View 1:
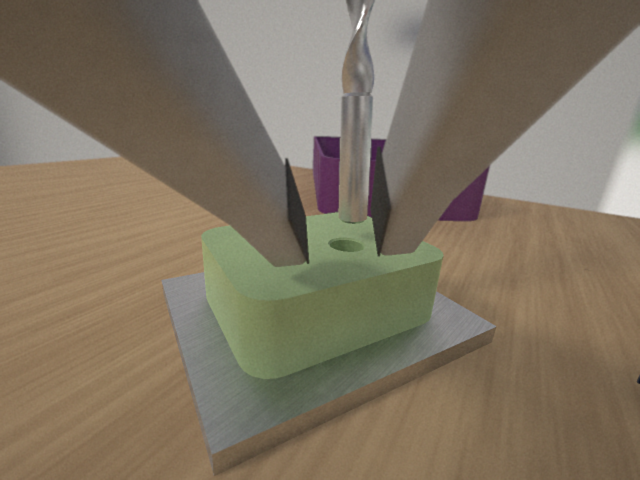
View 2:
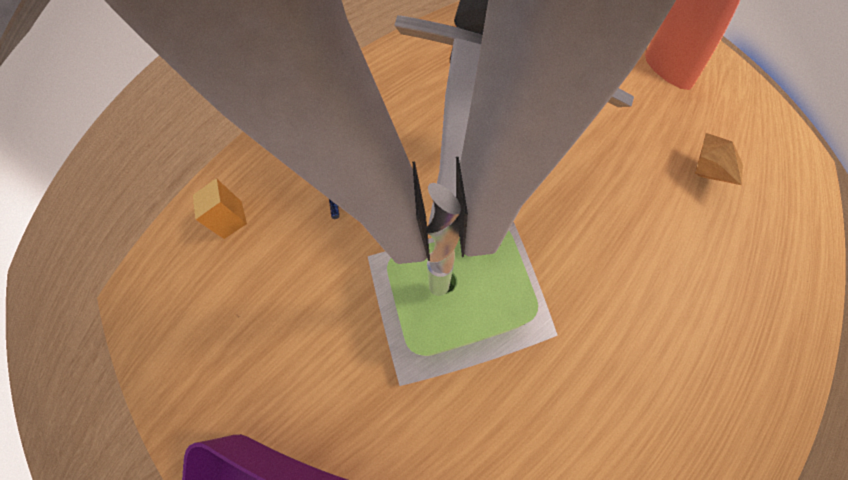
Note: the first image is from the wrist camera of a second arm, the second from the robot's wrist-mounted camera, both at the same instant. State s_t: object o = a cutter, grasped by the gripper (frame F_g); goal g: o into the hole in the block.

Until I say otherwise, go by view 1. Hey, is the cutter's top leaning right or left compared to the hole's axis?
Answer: left
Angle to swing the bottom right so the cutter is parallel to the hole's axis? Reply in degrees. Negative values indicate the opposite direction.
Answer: -3
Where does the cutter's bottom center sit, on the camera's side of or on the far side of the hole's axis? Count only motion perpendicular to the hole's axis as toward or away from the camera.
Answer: far side
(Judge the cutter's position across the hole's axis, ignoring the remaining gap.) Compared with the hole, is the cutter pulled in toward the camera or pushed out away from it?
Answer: Pushed out
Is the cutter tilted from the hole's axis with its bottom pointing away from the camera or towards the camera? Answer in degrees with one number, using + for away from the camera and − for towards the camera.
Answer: 0
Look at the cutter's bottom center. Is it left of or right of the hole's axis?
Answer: right
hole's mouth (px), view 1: x=346, y=244
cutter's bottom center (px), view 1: x=352, y=220
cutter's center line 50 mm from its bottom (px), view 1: x=358, y=56
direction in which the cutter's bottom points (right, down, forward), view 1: [0.00, 0.94, 0.35]
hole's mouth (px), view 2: x=444, y=281
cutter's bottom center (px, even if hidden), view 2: x=438, y=286
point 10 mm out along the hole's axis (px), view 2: x=444, y=276
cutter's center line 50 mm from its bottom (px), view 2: x=440, y=254
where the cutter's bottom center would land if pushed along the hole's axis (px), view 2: x=439, y=289
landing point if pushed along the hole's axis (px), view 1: x=350, y=239
